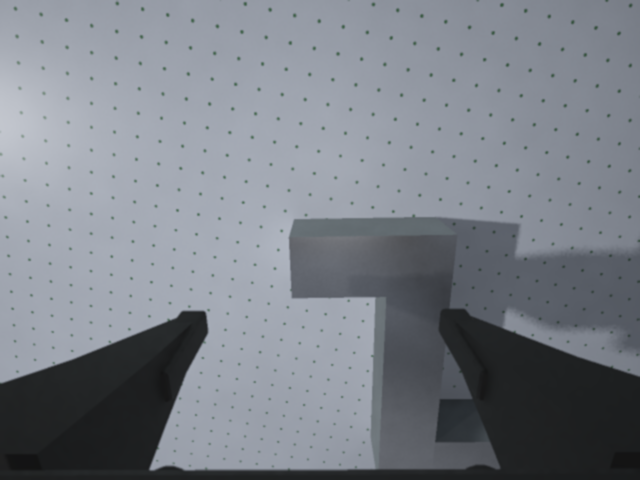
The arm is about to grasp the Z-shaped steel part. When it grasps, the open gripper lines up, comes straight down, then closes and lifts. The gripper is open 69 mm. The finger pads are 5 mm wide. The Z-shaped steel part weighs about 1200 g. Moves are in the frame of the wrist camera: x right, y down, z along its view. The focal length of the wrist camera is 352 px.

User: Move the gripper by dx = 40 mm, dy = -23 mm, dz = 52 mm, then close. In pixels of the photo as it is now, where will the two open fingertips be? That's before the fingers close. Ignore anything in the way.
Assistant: (333, 243) and (488, 242)

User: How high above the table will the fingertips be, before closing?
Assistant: 10 mm

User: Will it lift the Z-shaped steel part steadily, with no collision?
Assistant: No

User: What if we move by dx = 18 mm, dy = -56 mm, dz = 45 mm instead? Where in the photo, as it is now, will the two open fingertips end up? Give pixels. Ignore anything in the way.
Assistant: (282, 166) and (444, 164)

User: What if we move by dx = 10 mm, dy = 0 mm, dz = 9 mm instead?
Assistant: (247, 315) and (460, 314)
